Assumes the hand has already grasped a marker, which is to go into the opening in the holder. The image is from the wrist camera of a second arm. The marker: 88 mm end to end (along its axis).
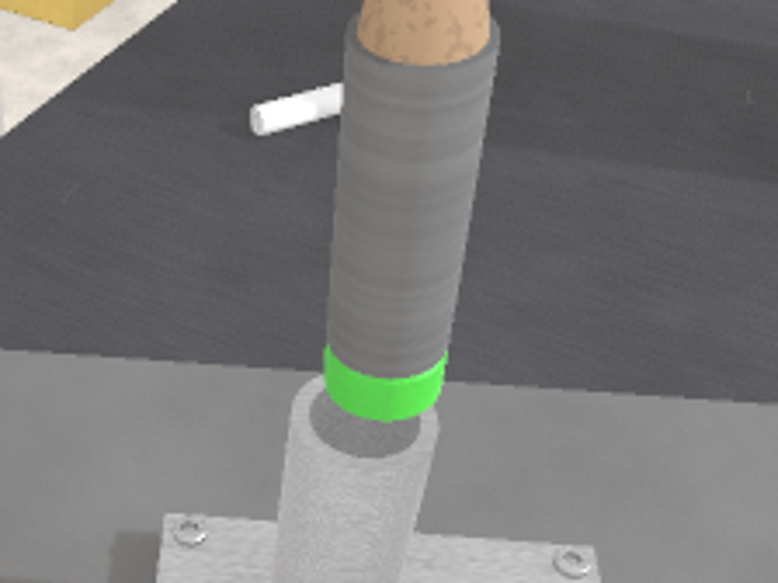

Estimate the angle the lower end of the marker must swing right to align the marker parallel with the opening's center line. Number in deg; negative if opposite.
-3

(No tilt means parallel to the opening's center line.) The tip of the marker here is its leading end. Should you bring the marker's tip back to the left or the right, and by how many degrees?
The left, 3°

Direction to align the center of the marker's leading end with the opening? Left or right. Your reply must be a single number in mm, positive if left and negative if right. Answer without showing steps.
1

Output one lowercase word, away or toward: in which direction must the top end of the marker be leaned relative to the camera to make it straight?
away

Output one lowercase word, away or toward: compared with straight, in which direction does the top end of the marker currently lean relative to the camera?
toward

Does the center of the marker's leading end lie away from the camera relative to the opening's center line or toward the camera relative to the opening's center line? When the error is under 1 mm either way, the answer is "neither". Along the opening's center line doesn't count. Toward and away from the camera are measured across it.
Toward
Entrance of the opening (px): x=364, y=417
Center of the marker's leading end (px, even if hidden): x=381, y=384
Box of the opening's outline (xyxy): [309, 379, 420, 458]
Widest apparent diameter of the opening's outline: 113 px
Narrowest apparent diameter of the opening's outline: 77 px
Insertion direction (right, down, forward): [0.00, 0.70, 0.72]
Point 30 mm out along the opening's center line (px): x=395, y=256
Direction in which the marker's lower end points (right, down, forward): [0.06, 0.68, 0.73]
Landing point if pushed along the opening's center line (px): x=369, y=445
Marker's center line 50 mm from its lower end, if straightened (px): x=448, y=48
